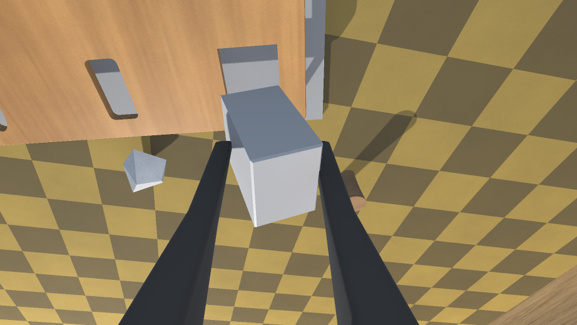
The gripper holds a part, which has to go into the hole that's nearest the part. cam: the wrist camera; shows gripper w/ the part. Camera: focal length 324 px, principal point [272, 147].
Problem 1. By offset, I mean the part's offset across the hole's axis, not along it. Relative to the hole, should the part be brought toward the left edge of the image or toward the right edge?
It should be brought toward the left edge.

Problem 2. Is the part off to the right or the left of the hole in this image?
The right

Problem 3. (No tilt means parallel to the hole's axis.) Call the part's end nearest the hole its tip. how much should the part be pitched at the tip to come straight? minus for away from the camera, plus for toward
+3.5°

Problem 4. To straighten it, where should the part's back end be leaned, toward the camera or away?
It should be leaned away from the camera.

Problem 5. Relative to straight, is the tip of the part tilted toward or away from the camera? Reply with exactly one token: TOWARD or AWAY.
AWAY

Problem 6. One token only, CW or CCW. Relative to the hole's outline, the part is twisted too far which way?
CW

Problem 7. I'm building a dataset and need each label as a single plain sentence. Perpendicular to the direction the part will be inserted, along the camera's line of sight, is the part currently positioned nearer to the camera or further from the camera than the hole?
It is positioned further from the camera.

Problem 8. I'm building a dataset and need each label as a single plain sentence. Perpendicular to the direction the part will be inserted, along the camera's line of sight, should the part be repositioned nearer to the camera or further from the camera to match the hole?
It should be repositioned nearer to the camera.

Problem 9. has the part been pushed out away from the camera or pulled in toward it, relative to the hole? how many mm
pushed out away from the camera, 4 mm

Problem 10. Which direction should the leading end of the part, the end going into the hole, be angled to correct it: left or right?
right

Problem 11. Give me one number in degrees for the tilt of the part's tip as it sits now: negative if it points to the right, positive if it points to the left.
+18.7°
